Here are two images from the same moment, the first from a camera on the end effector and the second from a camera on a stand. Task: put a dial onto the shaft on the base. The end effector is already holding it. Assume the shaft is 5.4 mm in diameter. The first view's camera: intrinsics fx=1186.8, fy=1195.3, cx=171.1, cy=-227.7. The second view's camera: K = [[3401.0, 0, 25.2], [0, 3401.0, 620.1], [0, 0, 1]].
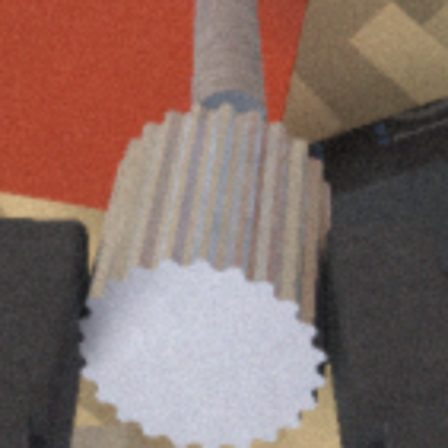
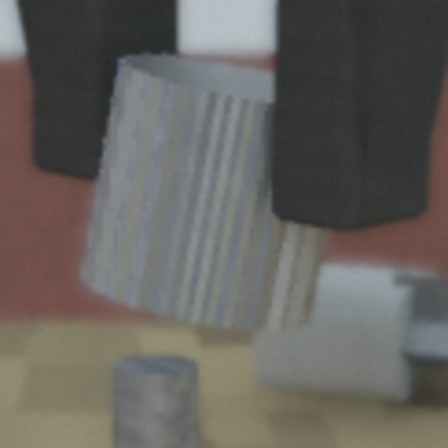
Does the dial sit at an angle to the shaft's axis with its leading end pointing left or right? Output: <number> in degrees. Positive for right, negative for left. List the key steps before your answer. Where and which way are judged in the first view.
Leading end at [223, 192]
10 mm back along its center line: [206, 305]
If it were straight, that would be at [224, 287]
The difference has a component of 19.1 px left
At about 16.34 px/mm, that's 19.1 / 16.34 = 1.2 mm
Its rear end leans asin(1.2 / 10) = 7° that way, so its leading end points right
Final answer: 7

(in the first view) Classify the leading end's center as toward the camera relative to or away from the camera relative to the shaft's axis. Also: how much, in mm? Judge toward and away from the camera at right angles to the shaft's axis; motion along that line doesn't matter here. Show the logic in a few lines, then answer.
The first view: leading end at [223, 192], shaft at [229, 124]
The second view: leading end at [195, 298], shaft at [155, 364]
Let g be the gap along the axis, d the offset away from the first view's camera, and s the offset to the right in the first view
s ≈ -0.6 mm
In the first view it looks 4.5 mm out along the axis: 0.5 g + 0.87 d + 0.01 s = 4.5
In the second view it looks 4.1 mm out along the axis: 0.97 g + 0.17 d + 0.17 s = 4.1
Solving: g = 3.8 mm, d = 3.0 mm
Final answer: away, 3.0 mm

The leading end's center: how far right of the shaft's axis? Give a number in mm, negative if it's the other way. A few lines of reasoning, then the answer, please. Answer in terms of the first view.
Leading end at [223, 192], shaft at [229, 124]
Gap along the axis ≈ 3.8 mm
Pushed straight on, it lands at [222, 162]
Its miss has a component of 8.2 px left
Scale that way ≈ 13.9 px/mm
Offset = 8.2 / 13.9 = 0.6 mm
Final answer: -0.6

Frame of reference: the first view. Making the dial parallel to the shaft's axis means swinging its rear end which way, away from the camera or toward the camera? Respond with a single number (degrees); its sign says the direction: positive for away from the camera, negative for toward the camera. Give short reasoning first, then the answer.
If it were straight, the dial would be seen about 33° from end-on
It's seen about 41° from end-on
Its rear end leans 41 - 33 = 8° away from the camera, so its leading end points toward the camera
Final answer: -8
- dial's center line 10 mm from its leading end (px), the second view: [225, 143]
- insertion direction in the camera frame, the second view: [0.01, 0.95, 0.31]
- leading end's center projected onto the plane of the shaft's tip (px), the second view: [195, 357]
